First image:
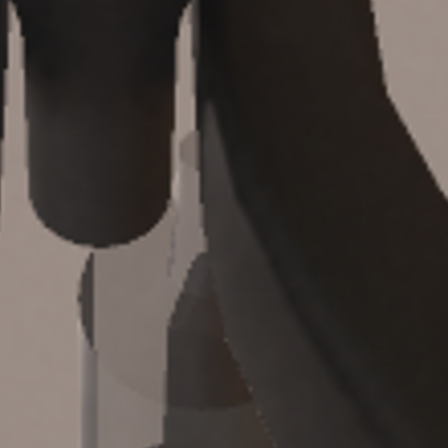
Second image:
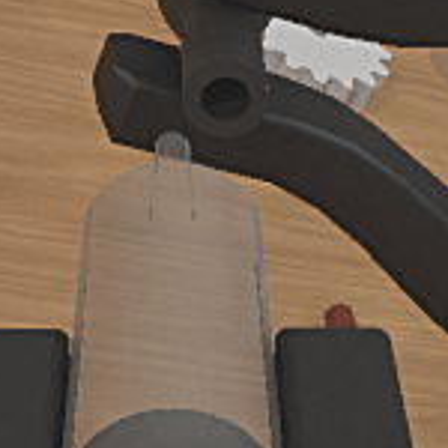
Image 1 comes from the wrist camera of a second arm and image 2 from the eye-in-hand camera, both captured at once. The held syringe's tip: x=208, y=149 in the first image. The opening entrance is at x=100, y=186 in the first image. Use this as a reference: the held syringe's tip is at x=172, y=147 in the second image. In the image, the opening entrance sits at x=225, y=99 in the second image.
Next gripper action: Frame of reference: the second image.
Shift the held syringe 0.5 cm to the right and 0.4 cm toward the viewer. Then slide it straight in.
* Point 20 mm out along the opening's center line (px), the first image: x=100, y=392
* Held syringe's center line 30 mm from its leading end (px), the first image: x=190, y=442
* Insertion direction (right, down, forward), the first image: [0.00, -0.74, -0.67]
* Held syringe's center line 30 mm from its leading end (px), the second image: x=172, y=369
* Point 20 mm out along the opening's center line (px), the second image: x=234, y=229
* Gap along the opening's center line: 0.1 cm
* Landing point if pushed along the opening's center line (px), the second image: x=172, y=144
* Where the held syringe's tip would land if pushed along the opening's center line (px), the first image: x=208, y=143
